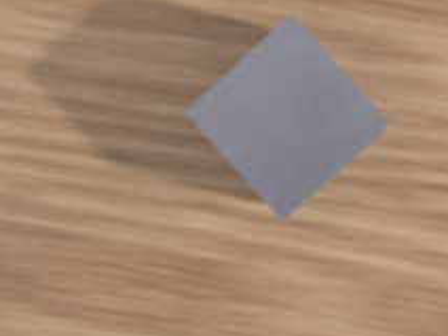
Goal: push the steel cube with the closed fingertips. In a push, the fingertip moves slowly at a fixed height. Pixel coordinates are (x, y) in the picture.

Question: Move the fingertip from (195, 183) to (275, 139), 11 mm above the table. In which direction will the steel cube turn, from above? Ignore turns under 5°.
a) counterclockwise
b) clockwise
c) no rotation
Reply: c
